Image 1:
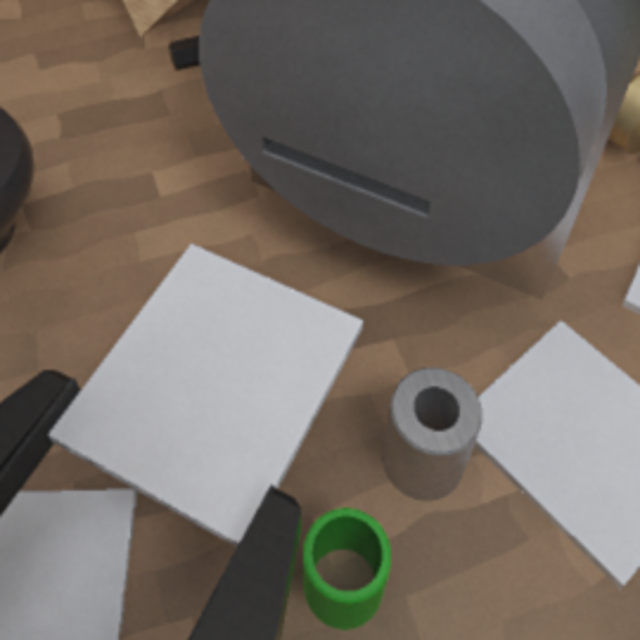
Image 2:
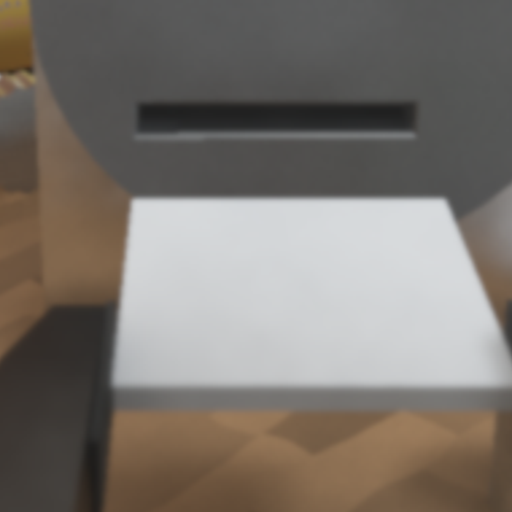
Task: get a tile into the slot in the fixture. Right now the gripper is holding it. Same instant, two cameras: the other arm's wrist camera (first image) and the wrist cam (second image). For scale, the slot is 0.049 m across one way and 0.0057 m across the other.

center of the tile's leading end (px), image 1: [274, 284]
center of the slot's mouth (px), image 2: [275, 119]
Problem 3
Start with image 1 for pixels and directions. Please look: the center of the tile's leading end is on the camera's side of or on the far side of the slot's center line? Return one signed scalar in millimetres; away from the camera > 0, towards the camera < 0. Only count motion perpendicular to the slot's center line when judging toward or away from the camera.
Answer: 0.8
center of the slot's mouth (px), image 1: [342, 176]
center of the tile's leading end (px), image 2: [288, 209]
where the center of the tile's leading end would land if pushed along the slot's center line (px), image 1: [342, 178]
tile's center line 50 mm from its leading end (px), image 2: [313, 378]
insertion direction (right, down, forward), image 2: [0.01, -0.35, 0.94]
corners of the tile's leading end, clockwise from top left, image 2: [132, 199], [444, 198], [442, 220], [133, 220]
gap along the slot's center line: 37.7 mm
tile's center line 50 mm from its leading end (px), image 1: [155, 470]
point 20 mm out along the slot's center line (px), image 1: [308, 229]
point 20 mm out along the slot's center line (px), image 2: [281, 161]
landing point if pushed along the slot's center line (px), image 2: [275, 124]
